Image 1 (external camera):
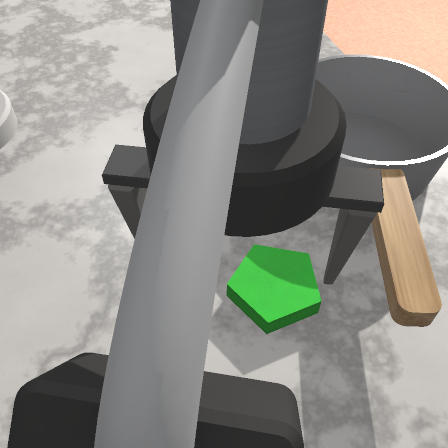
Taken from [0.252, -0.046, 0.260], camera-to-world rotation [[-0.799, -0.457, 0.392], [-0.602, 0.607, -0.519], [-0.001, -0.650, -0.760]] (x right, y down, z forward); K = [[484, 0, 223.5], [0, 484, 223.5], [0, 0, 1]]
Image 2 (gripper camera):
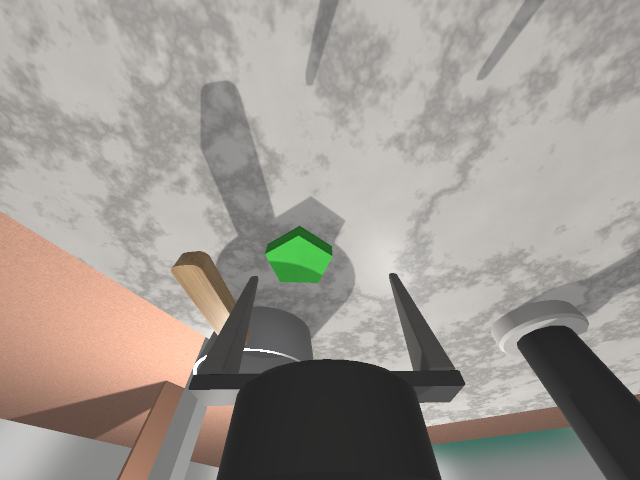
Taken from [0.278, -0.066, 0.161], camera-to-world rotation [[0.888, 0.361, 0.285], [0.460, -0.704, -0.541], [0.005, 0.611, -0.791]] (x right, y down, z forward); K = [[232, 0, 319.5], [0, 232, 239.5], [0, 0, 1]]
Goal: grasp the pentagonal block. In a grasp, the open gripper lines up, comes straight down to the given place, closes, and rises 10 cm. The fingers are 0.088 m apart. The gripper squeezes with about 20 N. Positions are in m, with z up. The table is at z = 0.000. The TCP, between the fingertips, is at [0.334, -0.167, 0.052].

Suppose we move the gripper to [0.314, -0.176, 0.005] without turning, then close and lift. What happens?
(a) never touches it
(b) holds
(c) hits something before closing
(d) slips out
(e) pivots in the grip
d

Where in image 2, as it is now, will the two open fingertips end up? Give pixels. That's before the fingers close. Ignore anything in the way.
[243, 235] and [349, 233]

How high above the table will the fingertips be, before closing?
0.005 m

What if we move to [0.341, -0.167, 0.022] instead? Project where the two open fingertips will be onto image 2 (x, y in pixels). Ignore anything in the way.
[274, 251] and [386, 249]

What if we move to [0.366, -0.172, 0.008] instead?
[301, 255] and [402, 253]

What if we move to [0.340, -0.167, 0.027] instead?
[272, 256] and [387, 253]
